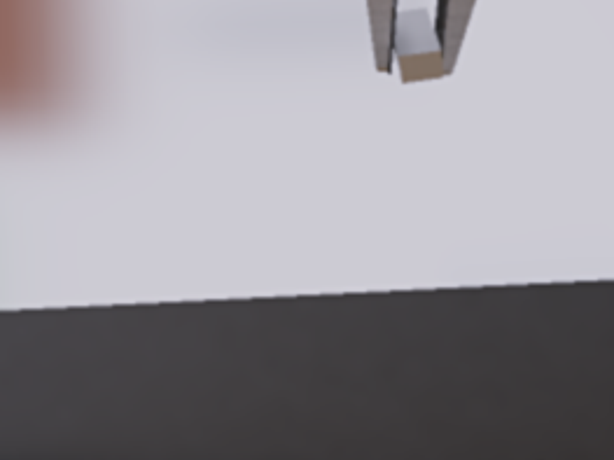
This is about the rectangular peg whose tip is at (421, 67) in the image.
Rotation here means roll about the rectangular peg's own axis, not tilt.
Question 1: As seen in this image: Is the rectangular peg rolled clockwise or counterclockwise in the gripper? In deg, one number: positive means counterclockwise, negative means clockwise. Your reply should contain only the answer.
11.4
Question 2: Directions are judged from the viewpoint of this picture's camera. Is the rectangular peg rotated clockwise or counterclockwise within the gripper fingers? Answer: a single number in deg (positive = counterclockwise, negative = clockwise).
11.4
